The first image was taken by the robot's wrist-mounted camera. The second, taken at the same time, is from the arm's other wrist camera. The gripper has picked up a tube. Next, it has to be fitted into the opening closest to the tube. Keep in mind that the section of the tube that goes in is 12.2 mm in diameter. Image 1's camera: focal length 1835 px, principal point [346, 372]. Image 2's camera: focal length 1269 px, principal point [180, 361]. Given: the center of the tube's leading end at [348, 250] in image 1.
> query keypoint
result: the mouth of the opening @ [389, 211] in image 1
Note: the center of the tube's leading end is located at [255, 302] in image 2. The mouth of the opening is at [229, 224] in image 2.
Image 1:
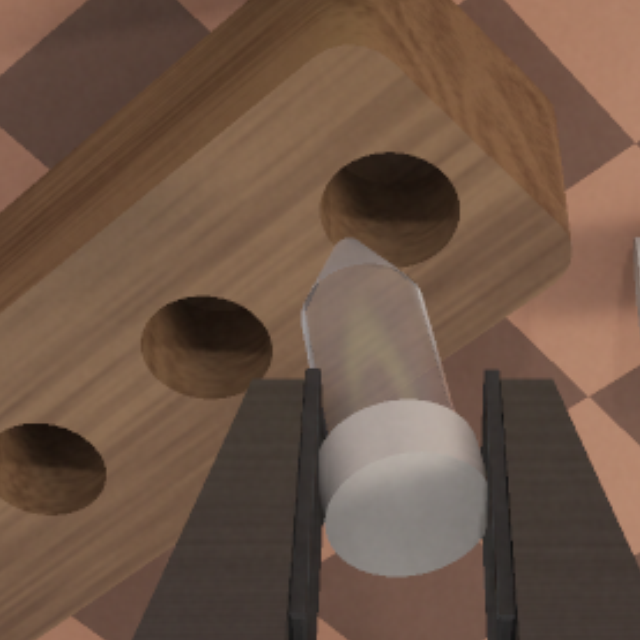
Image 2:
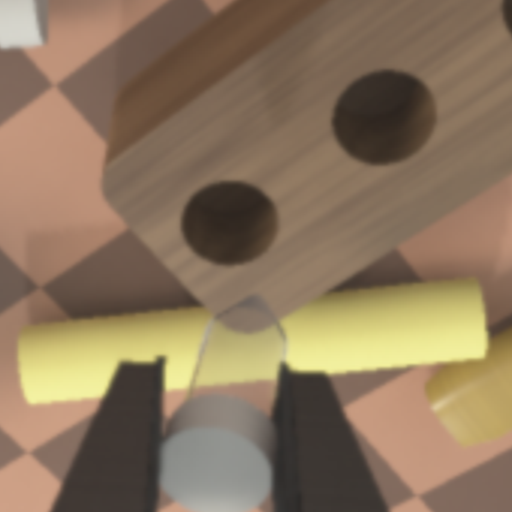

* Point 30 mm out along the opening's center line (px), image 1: [387, 384]
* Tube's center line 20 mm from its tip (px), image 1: [376, 371]
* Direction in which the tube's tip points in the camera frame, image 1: [-0.13, -0.62, 0.77]
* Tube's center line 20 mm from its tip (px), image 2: [236, 380]
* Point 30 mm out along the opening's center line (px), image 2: [231, 333]
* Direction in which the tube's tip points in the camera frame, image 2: [0.18, -0.57, 0.80]
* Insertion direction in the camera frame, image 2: [0.03, -0.59, 0.81]
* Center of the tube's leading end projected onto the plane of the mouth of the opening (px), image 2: [253, 252]
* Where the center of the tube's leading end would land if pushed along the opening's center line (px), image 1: [351, 174]
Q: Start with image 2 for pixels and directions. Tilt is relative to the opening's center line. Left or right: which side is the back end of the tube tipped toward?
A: Left
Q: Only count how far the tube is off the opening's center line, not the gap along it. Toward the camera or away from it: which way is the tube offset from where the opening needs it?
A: Away
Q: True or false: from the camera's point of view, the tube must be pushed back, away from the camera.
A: False
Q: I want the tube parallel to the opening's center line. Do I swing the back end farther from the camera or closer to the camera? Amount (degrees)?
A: 1° farther
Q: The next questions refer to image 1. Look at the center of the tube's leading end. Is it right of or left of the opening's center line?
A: Left
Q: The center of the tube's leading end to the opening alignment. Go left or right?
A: Right
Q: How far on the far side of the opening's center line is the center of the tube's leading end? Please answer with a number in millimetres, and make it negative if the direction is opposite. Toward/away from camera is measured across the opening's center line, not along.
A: -4.8
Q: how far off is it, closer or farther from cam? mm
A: closer, 4.8 mm
